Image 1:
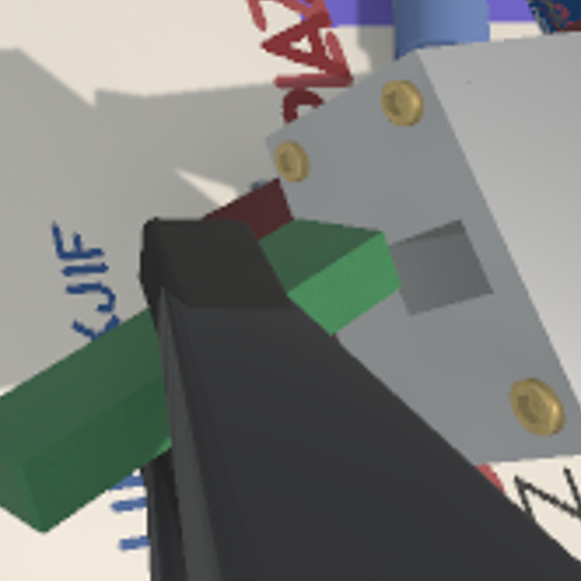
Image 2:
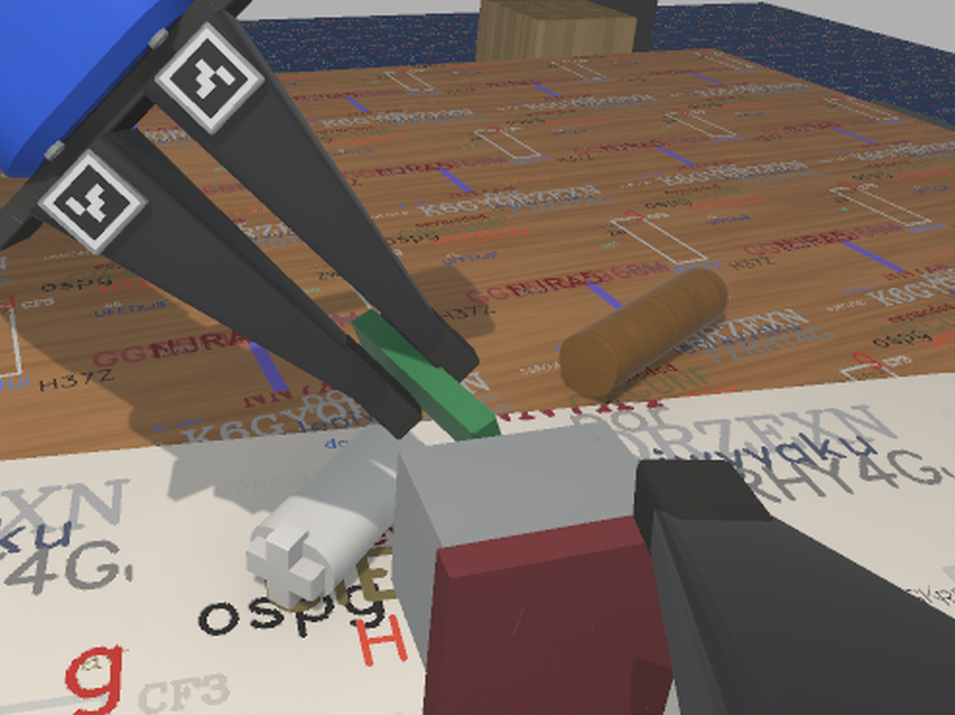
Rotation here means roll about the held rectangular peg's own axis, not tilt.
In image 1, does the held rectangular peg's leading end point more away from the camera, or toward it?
away
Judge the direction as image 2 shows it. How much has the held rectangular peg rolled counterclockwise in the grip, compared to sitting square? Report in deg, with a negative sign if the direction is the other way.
-22
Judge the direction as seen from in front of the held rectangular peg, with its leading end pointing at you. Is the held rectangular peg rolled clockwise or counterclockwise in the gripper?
clockwise
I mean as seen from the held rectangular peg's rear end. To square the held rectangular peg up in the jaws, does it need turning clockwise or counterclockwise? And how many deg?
clockwise, 22 degrees
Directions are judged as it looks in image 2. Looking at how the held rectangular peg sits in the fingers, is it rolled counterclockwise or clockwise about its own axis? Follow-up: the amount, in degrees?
clockwise, 22 degrees
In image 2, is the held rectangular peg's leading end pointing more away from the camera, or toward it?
toward
